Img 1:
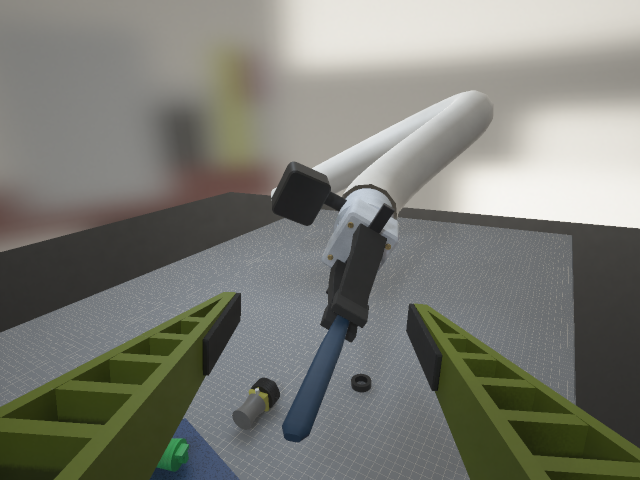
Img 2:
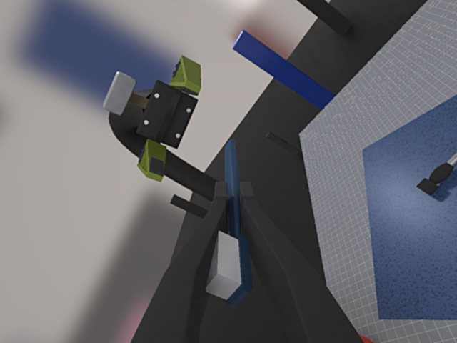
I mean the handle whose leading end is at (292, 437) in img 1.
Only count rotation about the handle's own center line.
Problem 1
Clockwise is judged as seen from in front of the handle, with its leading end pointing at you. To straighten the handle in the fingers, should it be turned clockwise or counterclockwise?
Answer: clockwise

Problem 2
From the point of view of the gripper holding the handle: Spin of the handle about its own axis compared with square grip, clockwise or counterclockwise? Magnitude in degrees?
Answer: clockwise, 32 degrees

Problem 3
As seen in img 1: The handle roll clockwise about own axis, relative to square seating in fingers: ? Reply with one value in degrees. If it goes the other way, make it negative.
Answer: -32
